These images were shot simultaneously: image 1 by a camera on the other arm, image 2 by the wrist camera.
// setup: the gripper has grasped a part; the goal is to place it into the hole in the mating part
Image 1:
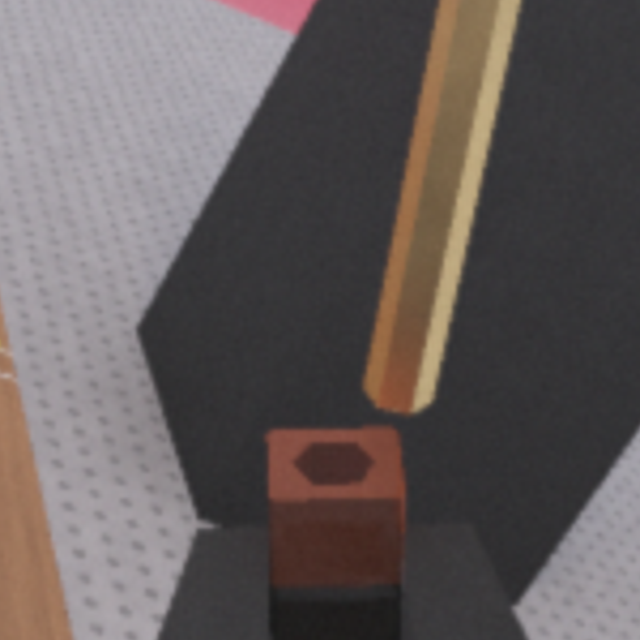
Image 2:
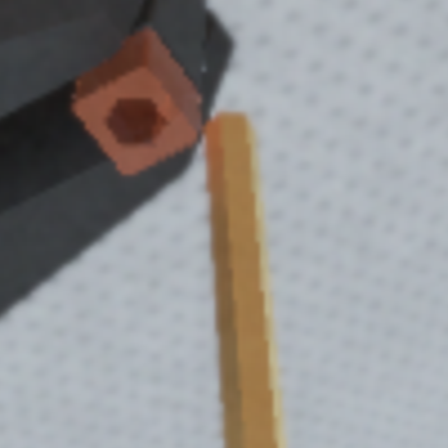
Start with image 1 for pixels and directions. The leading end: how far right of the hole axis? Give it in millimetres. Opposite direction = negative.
3.5
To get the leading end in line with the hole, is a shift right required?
no
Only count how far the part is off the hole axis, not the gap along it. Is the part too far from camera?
Yes
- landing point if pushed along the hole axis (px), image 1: [396, 403]
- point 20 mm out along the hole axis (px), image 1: [337, 128]
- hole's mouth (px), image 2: [135, 122]
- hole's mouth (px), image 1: [334, 462]
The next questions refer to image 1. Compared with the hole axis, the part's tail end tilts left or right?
right
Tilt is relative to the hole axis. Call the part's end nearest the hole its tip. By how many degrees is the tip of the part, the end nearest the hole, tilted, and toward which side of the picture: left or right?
9° to the left
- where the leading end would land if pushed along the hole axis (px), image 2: [229, 125]
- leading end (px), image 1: [396, 397]
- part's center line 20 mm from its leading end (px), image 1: [463, 80]
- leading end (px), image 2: [229, 127]
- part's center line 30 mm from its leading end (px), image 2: [253, 425]
